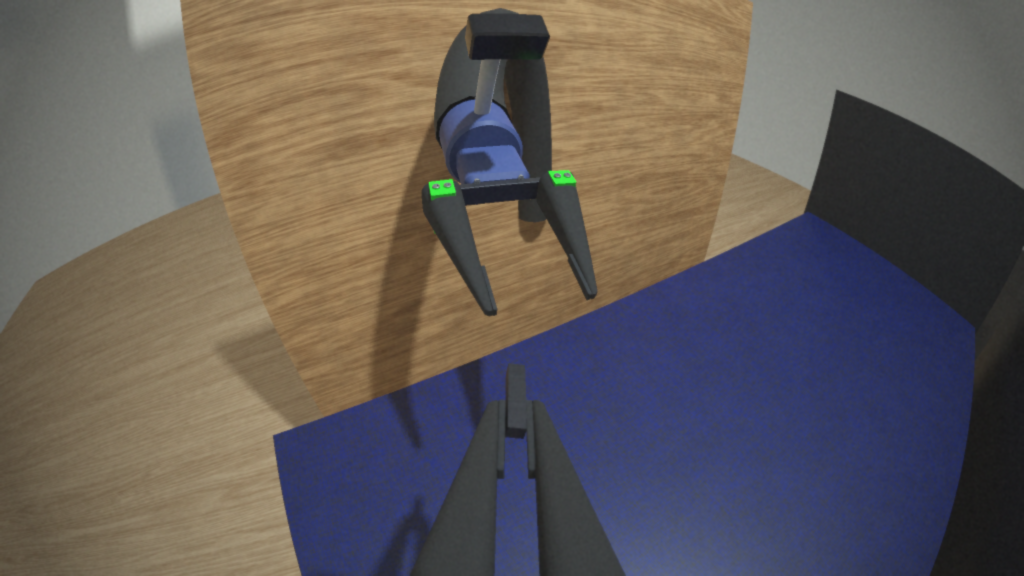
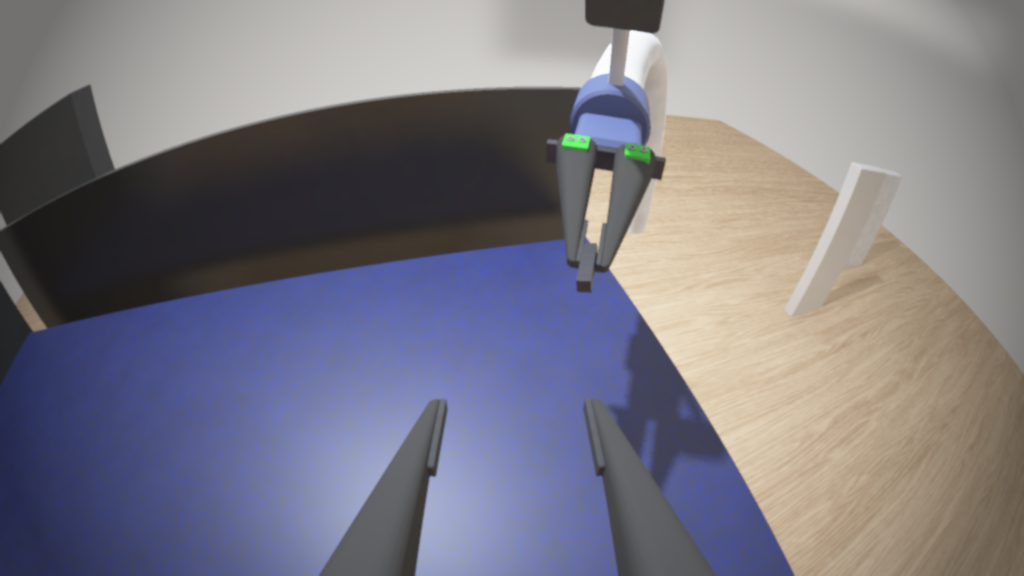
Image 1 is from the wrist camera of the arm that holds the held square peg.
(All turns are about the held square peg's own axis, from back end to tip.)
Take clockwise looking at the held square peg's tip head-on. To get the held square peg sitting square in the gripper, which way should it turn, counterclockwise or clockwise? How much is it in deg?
10° clockwise
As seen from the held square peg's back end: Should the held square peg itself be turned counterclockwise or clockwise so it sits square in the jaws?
counterclockwise
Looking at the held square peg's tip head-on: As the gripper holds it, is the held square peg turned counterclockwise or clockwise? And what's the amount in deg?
10° counterclockwise
